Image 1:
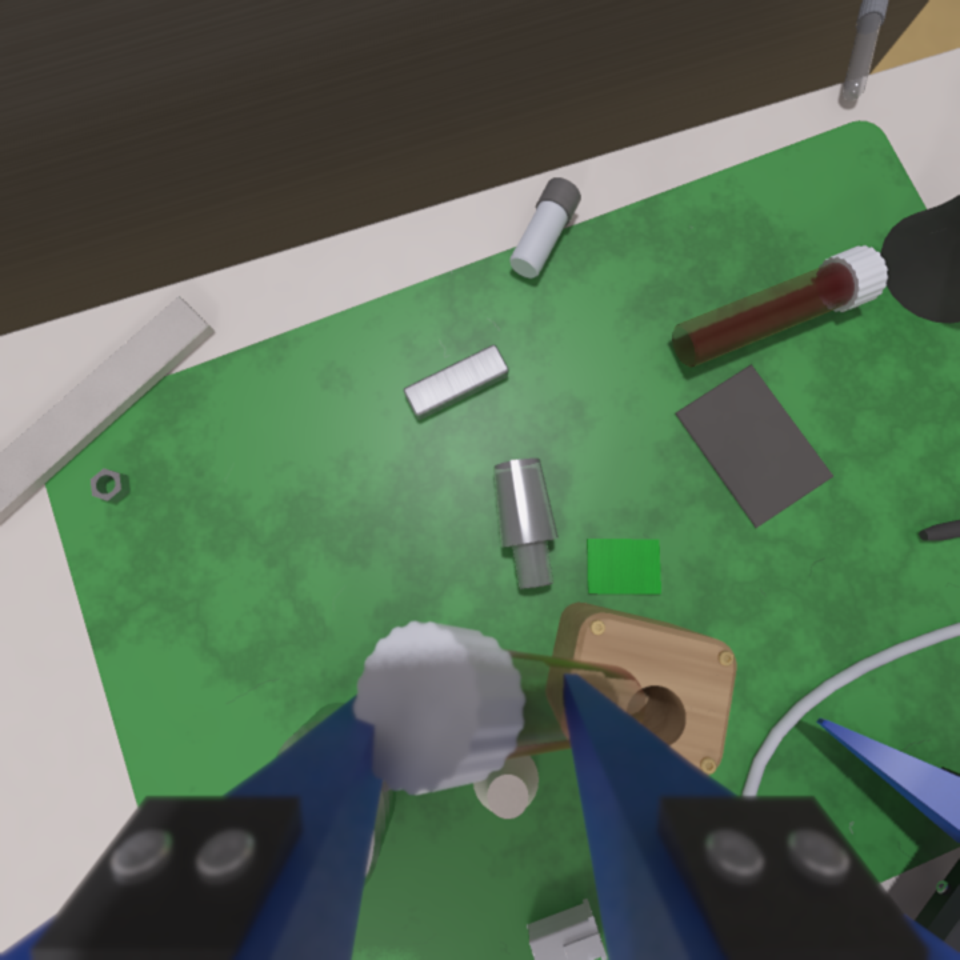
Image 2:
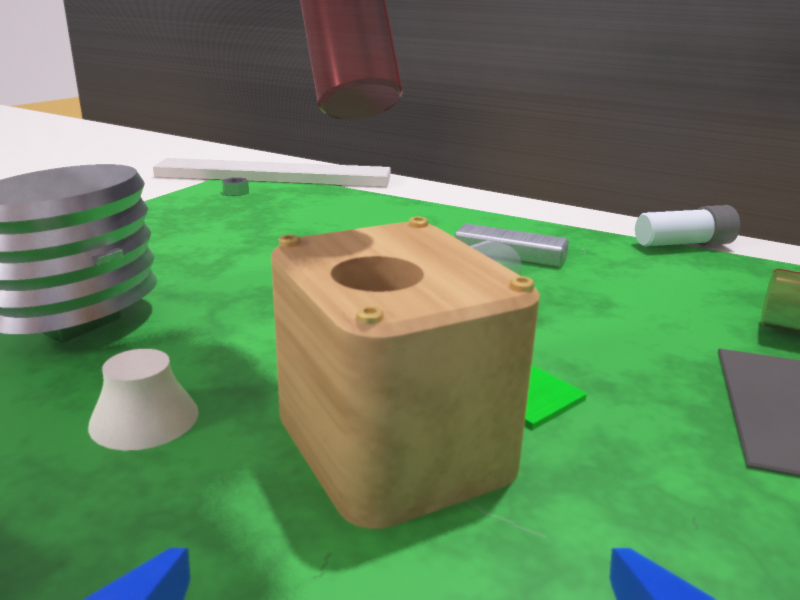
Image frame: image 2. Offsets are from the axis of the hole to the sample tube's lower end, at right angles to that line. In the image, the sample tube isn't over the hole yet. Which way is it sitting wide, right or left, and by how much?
Left, 4 mm

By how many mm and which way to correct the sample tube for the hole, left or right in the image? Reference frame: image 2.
4 mm right

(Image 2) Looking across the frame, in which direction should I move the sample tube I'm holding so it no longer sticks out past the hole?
To the right.

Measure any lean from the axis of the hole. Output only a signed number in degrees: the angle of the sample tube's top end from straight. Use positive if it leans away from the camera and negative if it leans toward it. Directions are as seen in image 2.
34

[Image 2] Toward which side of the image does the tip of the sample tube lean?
Right

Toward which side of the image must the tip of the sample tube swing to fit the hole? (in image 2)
Left

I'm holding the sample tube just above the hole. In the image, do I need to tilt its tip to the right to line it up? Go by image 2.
No

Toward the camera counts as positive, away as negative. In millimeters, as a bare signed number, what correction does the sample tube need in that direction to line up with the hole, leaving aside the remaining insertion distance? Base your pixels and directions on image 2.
26

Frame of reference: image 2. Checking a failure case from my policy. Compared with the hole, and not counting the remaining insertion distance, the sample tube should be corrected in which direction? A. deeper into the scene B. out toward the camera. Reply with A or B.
B
